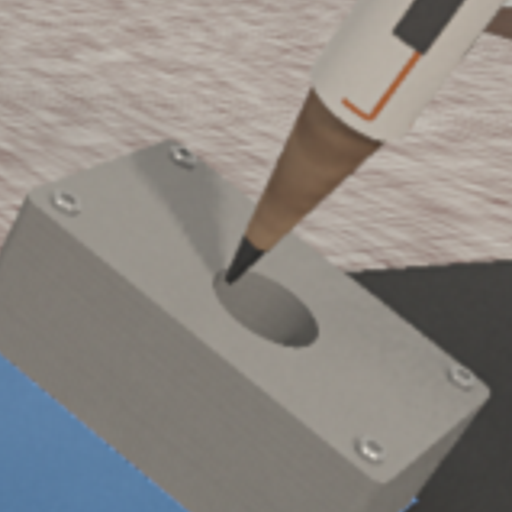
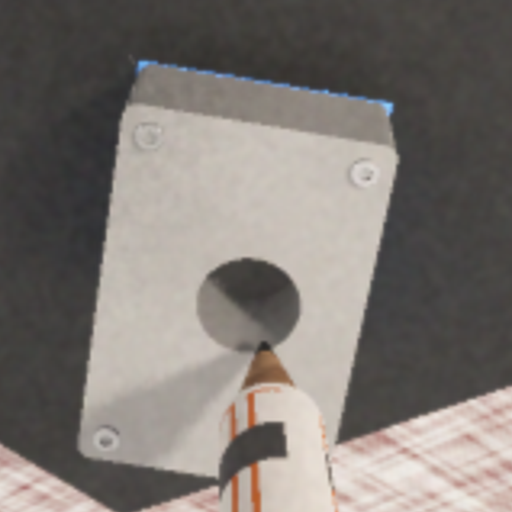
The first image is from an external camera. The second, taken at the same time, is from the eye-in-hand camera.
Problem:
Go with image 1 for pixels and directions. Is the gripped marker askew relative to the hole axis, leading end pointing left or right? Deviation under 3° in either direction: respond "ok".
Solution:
left
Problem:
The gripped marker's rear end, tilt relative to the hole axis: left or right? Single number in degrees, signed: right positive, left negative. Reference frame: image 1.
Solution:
+5
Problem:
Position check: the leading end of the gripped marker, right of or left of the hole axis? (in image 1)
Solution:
left
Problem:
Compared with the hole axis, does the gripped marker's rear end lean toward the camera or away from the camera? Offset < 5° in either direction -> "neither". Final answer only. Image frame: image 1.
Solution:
neither
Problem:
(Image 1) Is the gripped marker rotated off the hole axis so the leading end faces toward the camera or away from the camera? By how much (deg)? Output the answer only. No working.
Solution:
away, 4°
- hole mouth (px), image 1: (266, 307)
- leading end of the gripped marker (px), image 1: (228, 280)
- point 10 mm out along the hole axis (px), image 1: (294, 260)
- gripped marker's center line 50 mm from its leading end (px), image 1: (402, 39)
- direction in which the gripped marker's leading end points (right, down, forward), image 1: [-0.49, 0.58, 0.66]
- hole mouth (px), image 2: (248, 306)
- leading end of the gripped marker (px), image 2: (263, 344)
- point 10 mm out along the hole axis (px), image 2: (246, 329)
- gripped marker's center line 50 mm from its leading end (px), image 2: (274, 463)
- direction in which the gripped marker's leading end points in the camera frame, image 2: [-0.03, -0.31, 0.95]
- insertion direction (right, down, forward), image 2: [0.02, -0.39, 0.92]
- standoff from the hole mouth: 2 mm
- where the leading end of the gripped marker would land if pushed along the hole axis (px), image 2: (264, 340)
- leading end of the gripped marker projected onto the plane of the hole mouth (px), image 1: (223, 288)
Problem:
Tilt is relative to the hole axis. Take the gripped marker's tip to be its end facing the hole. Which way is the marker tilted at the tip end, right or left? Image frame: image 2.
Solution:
Left
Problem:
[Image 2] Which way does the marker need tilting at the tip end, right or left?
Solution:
Right
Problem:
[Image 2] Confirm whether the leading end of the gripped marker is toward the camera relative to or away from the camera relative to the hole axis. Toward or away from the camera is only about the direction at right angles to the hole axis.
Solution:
away
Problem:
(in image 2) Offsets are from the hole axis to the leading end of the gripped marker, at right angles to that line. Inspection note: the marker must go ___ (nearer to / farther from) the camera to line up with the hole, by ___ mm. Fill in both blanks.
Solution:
Nearer to, 7 mm
